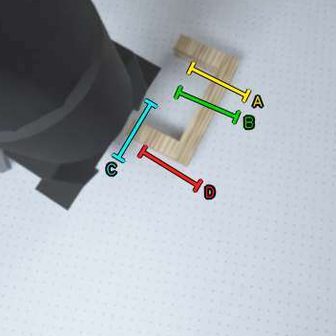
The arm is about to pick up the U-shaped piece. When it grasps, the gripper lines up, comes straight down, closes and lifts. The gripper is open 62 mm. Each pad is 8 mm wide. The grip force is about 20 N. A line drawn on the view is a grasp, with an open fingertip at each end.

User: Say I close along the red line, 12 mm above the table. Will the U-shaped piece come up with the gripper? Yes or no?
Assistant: No
